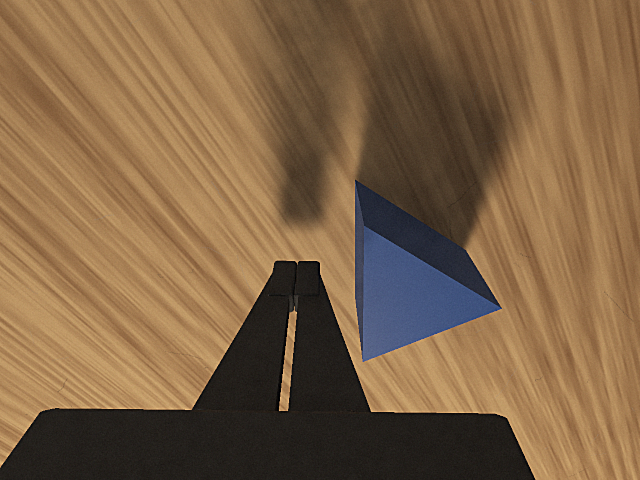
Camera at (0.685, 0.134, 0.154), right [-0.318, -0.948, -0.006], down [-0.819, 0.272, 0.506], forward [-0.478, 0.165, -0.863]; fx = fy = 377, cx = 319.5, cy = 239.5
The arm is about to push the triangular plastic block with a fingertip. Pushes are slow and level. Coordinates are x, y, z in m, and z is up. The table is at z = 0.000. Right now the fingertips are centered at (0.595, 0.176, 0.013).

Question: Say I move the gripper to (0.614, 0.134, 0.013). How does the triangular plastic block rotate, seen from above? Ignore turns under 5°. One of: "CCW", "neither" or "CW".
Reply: CW

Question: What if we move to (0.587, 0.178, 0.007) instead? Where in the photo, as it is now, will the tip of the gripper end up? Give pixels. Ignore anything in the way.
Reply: (299, 276)

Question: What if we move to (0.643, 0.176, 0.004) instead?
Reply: (258, 166)

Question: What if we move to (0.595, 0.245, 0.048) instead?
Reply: (131, 363)

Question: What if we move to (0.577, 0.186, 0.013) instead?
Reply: (291, 303)

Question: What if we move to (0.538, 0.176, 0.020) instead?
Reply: (334, 364)

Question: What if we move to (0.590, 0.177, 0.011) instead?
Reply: (299, 276)

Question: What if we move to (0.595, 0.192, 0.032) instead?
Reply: (260, 304)
